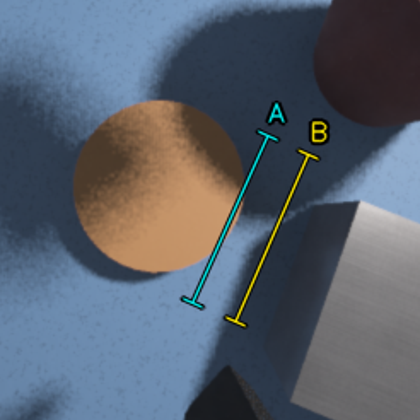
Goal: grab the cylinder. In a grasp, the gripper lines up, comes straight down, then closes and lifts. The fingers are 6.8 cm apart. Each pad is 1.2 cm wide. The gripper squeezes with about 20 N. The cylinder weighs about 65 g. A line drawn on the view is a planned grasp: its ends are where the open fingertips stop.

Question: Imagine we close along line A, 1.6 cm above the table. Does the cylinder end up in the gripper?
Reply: No
